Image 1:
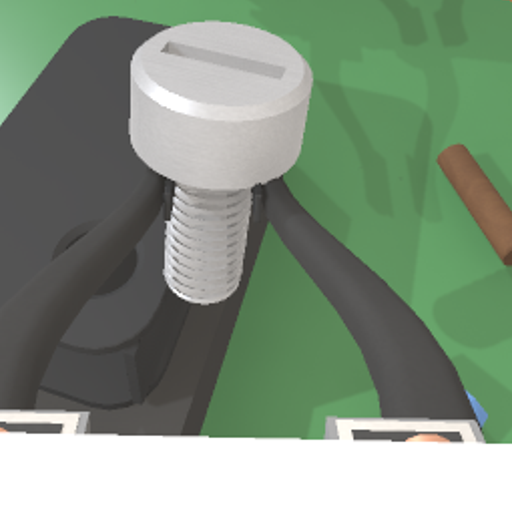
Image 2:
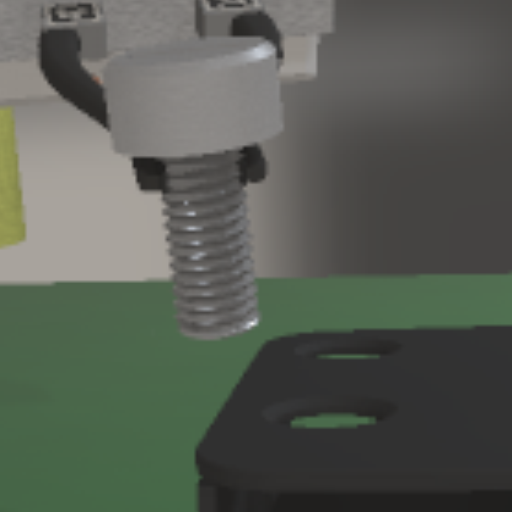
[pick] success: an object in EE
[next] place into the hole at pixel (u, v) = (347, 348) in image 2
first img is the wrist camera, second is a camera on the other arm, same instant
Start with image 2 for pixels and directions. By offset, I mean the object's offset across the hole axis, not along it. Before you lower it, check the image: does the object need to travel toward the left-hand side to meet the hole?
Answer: No
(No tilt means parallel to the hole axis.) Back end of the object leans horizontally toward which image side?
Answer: Left
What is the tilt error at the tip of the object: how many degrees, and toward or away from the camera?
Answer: 10.7° away from the camera
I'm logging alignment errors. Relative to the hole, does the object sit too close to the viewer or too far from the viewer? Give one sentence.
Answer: It sits too far from the viewer.
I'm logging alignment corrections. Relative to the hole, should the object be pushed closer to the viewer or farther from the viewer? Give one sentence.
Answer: It should be pushed closer to the viewer.
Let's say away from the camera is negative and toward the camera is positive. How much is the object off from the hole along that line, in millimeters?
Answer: -3.7 mm
